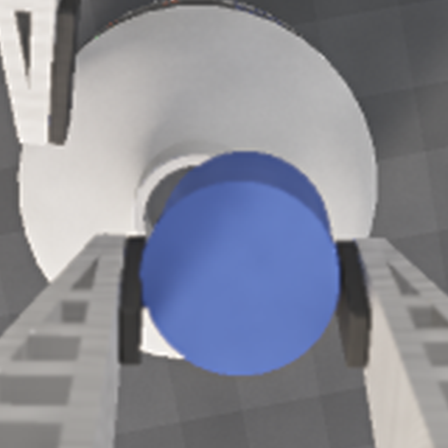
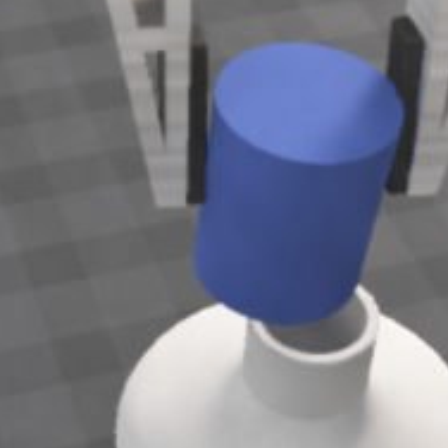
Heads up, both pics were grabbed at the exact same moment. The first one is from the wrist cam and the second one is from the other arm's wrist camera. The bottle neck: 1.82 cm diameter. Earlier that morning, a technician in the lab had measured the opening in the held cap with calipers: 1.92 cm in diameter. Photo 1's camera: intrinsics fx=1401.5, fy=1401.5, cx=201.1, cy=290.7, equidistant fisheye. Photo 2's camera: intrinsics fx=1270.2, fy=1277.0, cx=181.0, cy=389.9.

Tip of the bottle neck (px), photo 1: [198, 219]
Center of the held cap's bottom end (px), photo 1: [245, 235]
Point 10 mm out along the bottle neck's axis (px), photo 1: [199, 234]
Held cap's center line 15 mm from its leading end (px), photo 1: [242, 258]
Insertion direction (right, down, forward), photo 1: [-0.01, -0.25, 0.97]
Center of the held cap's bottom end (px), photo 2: [276, 264]
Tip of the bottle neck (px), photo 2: [313, 314]
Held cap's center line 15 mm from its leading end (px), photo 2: [294, 176]
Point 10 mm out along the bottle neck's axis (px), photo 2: [321, 260]
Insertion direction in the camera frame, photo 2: [-0.02, 0.65, 0.76]
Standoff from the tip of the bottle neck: 9.7 mm
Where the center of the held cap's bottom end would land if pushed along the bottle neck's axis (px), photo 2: [270, 316]
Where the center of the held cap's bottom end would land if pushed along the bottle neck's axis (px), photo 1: [242, 219]

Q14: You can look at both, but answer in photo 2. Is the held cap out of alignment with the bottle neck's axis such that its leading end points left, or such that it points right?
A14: Left

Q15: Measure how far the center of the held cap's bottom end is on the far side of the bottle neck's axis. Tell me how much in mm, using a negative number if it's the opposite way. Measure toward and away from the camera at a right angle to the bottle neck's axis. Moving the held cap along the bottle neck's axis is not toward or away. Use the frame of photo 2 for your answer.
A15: -1.5

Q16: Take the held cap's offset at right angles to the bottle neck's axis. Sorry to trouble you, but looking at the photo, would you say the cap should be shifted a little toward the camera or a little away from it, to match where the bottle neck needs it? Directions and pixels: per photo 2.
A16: away

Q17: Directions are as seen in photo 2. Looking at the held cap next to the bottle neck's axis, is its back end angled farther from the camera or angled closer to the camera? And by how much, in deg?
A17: 0 deg

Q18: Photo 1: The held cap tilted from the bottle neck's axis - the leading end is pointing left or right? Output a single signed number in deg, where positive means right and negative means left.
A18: 4
